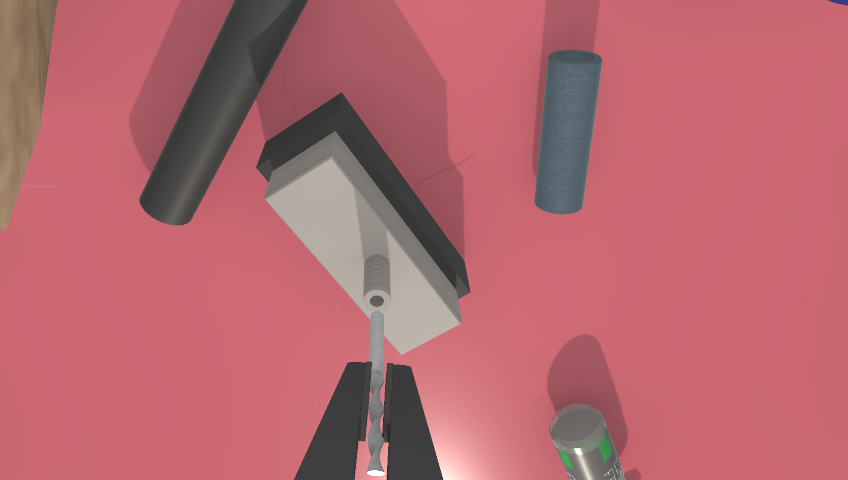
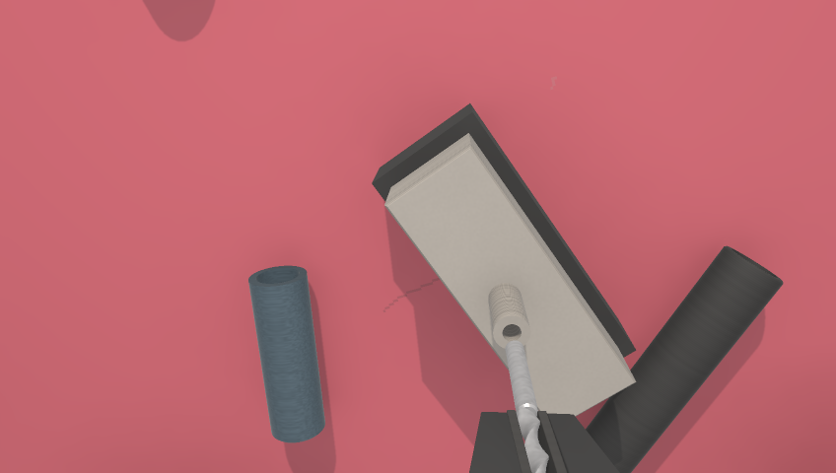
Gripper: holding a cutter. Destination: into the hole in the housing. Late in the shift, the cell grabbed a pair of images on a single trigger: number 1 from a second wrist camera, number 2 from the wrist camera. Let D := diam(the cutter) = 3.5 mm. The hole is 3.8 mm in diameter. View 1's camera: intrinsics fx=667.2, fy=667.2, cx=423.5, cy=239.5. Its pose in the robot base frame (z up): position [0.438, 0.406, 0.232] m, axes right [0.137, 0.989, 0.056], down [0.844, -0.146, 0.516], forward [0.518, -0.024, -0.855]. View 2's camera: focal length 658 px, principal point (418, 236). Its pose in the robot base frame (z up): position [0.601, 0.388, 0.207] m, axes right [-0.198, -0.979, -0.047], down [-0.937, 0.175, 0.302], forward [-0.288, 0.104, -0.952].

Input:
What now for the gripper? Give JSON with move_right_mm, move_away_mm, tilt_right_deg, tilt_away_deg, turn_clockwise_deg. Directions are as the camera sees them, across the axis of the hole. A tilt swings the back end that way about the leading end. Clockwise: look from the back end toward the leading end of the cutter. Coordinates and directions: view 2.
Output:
{"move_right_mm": 0.1, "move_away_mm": 0.0, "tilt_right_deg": 0, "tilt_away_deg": 0, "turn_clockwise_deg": 0}
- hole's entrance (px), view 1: (376, 301)
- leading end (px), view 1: (377, 315)
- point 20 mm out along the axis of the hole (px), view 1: (376, 350)
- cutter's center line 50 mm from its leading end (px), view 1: (375, 473)
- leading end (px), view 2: (514, 347)
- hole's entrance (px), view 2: (511, 332)
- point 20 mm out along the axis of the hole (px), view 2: (522, 385)
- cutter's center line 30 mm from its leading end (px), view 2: (533, 443)
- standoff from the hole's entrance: 6.3 mm
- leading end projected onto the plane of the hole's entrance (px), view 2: (511, 333)
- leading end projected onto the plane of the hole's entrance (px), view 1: (377, 301)
